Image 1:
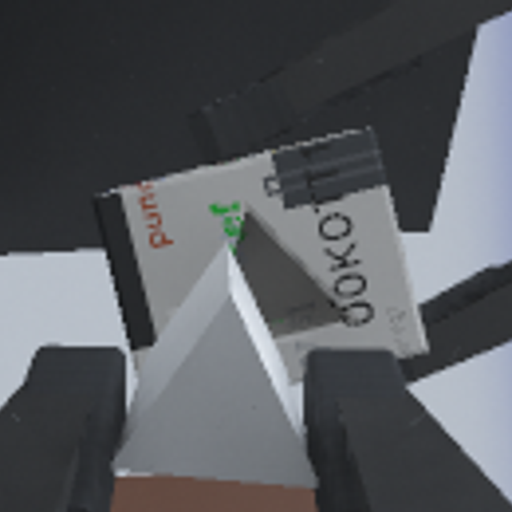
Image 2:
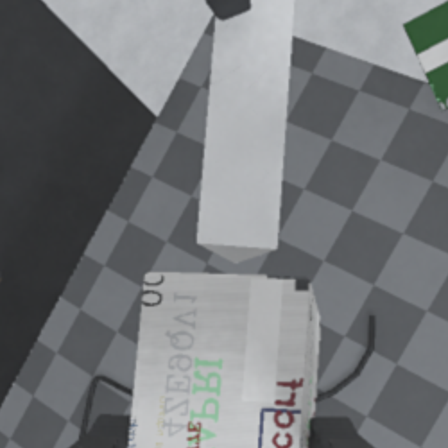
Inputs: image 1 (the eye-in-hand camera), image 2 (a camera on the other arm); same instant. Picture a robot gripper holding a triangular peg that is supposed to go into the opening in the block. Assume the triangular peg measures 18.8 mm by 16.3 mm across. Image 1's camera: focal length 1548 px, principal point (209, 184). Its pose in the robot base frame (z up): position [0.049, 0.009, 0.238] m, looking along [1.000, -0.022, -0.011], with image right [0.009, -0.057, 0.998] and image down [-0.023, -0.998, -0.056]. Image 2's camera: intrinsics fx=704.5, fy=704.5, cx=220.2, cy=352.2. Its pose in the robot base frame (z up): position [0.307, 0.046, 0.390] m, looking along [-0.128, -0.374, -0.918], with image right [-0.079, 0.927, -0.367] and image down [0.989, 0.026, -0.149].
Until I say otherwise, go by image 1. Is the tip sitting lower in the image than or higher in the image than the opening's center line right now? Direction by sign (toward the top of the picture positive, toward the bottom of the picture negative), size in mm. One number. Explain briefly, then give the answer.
Tip at (219, 319), opening at (267, 295)
Gap along the axis ≈ 12.2 mm
Pushed straight in, it lands at (219, 310)
Its miss has a component of 14.9 px toward the bottom of the picture
Scale that way ≈ 6.89 px/mm
Offset = 14.9 / 6.89 = 2.2 mm
Answer: -2.2

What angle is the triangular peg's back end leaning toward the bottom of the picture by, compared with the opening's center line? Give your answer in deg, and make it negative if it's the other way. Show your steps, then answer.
Tip at (219, 319)
50 mm back along its center line: (219, 372)
If it were straight, that would be at (219, 372)
The difference has a component of 0.0 px toward the bottom of the picture
At about 9.52 px/mm, that's 0.0 / 9.52 = 0.0 mm
Its back end leans asin(0.0 / 50) = 0° that way
Answer: 0

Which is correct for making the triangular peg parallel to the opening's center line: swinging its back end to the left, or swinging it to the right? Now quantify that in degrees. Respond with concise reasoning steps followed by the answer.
Tip at (219, 319)
50 mm back along its center line: (219, 372)
If it were straight, that would be at (219, 372)
The difference has a component of 0.0 px to the left
At about 9.55 px/mm, that's 0.0 / 9.55 = 0.0 mm
Its back end leans asin(0.0 / 50) = 0° that way
Answer: 0 degrees

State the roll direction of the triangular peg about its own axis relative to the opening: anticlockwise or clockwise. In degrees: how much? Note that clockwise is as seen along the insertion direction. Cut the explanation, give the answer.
19 degrees clockwise

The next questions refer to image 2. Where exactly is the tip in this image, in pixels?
(236, 252)

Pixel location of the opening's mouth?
(228, 295)

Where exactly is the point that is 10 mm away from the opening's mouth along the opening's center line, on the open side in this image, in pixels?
(232, 252)

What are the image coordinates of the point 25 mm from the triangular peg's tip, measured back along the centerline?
(243, 153)

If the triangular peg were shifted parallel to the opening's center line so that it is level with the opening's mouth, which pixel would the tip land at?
(232, 301)
